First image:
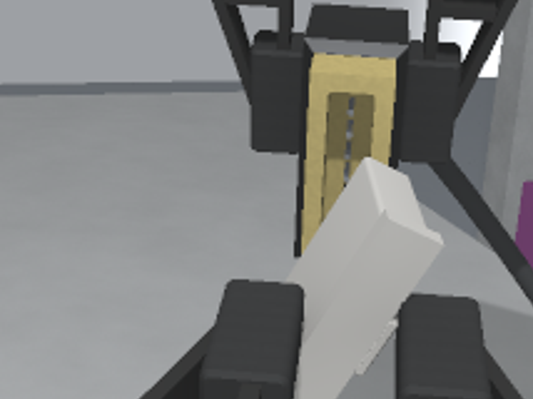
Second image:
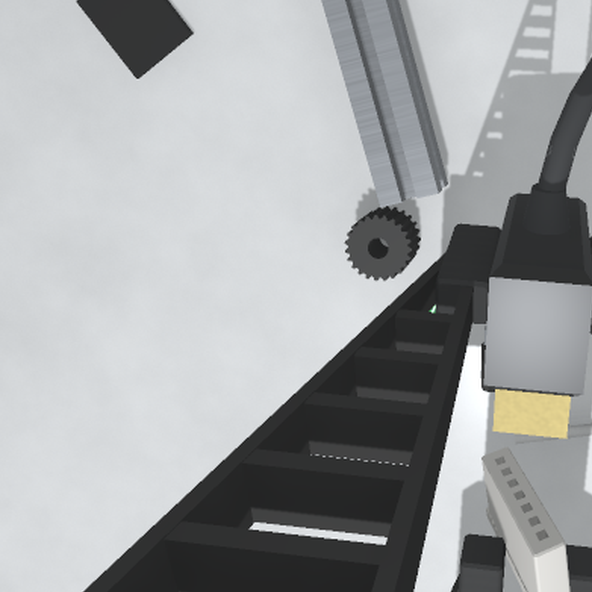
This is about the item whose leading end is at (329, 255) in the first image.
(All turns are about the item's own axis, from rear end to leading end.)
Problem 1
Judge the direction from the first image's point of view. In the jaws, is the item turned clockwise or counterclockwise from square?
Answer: Clockwise
